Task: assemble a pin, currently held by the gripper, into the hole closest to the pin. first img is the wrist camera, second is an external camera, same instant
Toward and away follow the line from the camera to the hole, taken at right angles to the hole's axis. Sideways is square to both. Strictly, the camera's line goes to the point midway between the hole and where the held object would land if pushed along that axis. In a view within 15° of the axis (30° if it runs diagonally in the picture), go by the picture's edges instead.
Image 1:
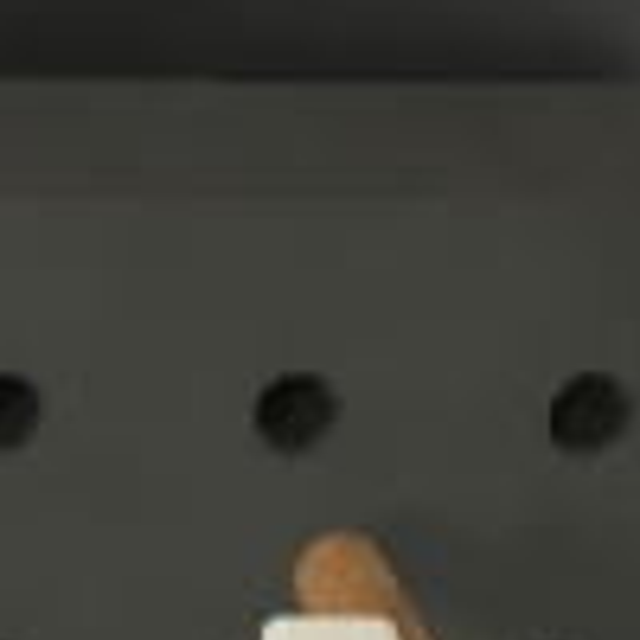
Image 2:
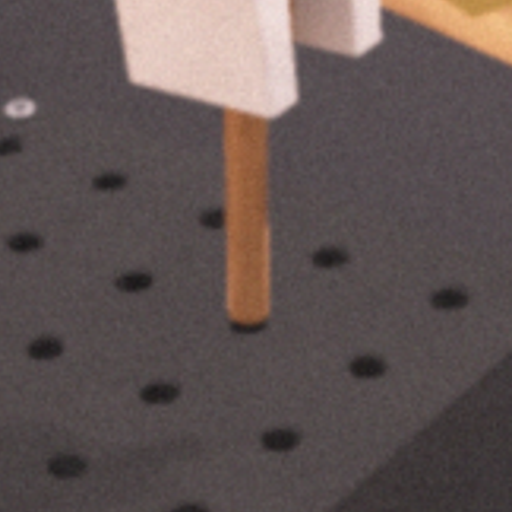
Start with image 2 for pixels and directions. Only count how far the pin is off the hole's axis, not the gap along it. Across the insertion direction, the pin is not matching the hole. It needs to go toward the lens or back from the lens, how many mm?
Toward the lens, 2.8 mm.

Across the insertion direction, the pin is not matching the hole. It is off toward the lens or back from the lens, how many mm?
Back from the lens, 2.8 mm.

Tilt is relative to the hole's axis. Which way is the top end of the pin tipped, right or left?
It's tipped right.

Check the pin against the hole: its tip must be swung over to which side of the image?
Right

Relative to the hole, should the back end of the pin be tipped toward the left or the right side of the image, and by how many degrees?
Toward the left side, 2 degrees

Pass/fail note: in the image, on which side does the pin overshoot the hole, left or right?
Left

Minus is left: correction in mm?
3.3 mm
